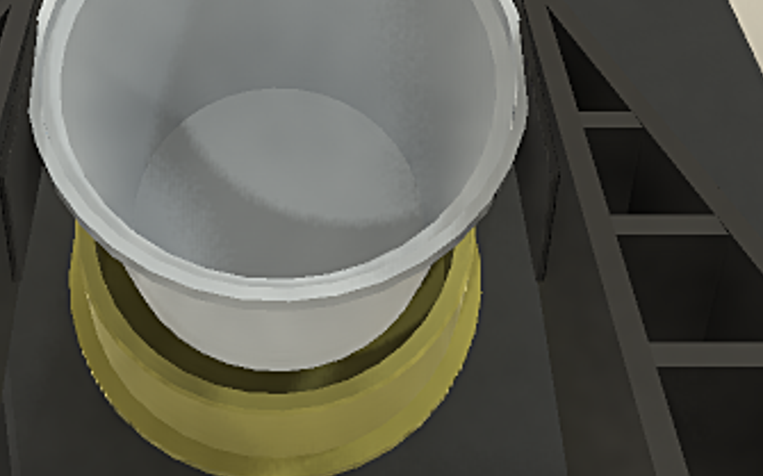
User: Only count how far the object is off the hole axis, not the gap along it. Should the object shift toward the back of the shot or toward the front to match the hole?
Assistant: Toward the back
